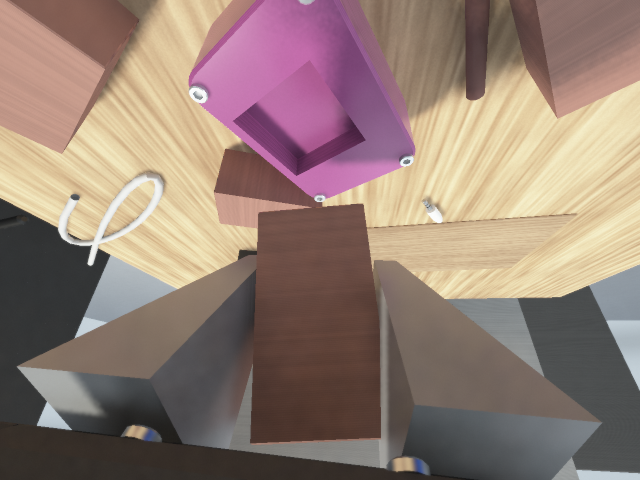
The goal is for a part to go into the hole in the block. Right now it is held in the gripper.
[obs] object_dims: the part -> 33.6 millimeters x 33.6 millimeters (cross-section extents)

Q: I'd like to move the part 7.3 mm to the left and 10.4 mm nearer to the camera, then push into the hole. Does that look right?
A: Not yet. Tilt the part's tail end 5° to the left and 6° nearer to the camera, pivoting on its tip. Turn it 32° anticlockwise, as seen from its tail end. Then make that move, and slide it straight in.
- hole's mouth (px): (301, 131)
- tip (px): (315, 228)
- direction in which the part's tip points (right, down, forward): [-0.06, -0.93, 0.37]
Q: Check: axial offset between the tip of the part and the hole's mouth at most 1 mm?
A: no
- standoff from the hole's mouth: 40.1 mm
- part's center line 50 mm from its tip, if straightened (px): (310, 378)
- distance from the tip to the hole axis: 12.7 mm
